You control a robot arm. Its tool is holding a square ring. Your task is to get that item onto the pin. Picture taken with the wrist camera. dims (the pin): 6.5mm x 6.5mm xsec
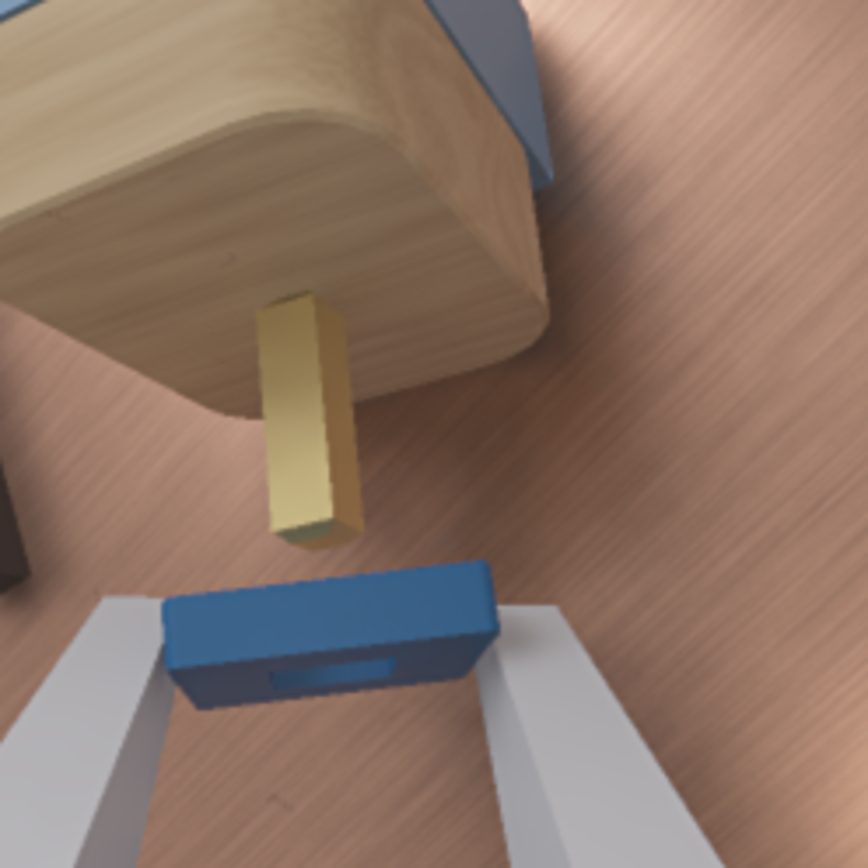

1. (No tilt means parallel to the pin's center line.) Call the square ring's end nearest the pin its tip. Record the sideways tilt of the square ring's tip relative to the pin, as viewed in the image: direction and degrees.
Left, 2°
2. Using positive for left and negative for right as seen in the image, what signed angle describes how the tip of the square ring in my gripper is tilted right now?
2°
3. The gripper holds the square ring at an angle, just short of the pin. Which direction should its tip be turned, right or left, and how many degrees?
Right, 2 degrees
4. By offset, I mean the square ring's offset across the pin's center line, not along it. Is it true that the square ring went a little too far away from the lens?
No
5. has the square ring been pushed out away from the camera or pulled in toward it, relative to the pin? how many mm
pulled in toward the camera, 4 mm
